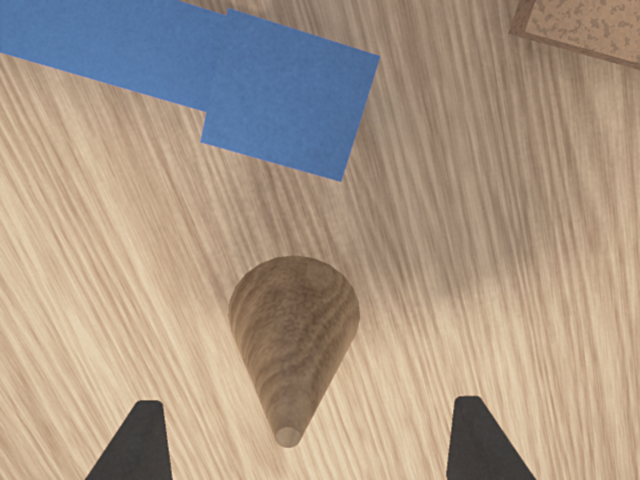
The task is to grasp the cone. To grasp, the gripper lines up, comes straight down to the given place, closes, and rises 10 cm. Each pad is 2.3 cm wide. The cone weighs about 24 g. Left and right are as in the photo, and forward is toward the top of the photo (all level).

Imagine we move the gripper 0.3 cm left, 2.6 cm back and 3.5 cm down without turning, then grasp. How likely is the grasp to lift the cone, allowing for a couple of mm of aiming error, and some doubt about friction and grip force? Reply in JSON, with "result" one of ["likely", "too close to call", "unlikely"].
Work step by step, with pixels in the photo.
Open fingertips: (197, 427) and (401, 424)
Their height above the table: 3.3 cm
Way in: clear.
The fingers overlap it by 1.2 cm from their tips.
They only catch its edge, so the first finger pushes it aside.
Answer: {"result": "unlikely"}

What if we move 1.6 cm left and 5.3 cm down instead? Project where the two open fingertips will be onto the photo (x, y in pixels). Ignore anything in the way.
(161, 324) and (356, 322)
